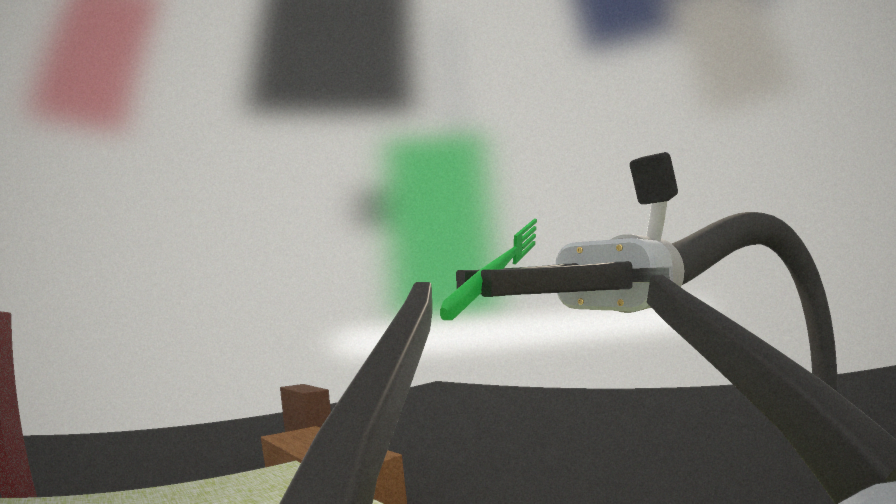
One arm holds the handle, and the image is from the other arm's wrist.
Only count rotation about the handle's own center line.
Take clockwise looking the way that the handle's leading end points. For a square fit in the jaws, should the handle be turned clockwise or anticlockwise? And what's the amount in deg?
20° clockwise
